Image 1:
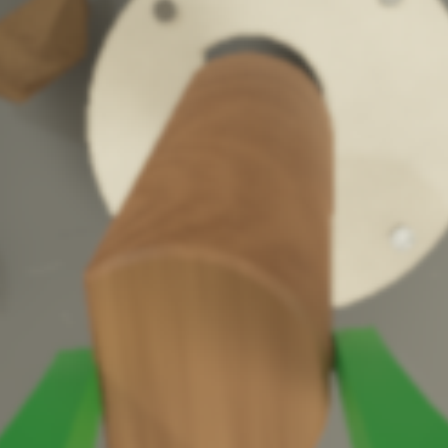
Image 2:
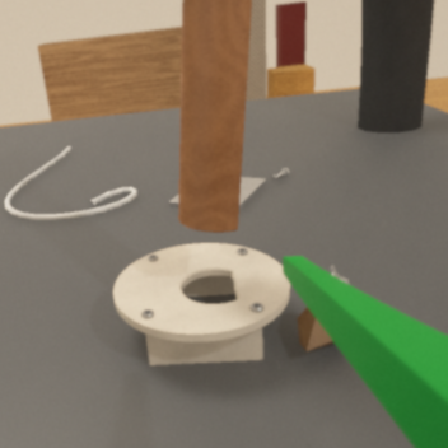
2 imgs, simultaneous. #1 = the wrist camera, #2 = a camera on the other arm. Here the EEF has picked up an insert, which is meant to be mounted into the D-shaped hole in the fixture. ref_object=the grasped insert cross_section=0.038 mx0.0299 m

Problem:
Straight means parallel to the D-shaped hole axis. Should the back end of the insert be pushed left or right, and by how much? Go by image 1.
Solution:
Right, 5.4°
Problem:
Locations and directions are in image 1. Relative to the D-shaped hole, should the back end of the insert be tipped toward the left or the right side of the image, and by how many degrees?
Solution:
Toward the right side, 5.4 degrees
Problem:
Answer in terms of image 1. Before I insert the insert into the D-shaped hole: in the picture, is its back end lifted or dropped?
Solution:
Dropped
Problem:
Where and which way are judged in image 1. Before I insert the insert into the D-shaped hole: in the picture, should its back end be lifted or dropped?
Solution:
Lifted
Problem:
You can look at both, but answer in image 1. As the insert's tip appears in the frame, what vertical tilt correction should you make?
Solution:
Tip tilted down
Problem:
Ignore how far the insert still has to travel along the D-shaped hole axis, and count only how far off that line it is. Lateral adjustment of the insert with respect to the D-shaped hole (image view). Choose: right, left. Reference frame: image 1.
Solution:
Right
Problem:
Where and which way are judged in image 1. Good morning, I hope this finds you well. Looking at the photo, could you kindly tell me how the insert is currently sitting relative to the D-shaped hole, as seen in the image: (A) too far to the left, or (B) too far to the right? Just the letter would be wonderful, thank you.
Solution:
A
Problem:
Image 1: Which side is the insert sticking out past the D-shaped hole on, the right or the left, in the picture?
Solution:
left
